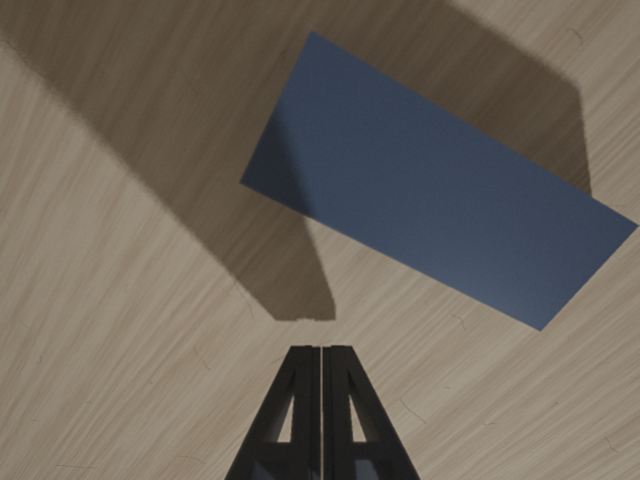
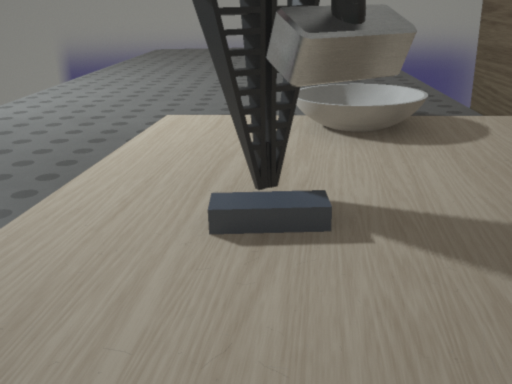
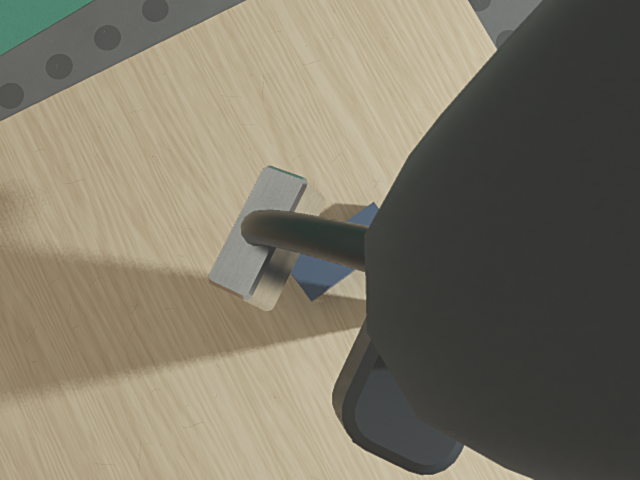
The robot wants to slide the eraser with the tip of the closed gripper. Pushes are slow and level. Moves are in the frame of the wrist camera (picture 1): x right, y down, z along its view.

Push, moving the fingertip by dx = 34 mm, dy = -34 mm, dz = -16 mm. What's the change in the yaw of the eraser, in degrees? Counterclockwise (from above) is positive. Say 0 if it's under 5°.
39

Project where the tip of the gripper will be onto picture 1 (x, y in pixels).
(520, 178)

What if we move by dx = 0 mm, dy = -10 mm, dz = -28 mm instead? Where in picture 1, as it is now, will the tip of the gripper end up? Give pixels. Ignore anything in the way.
(321, 336)
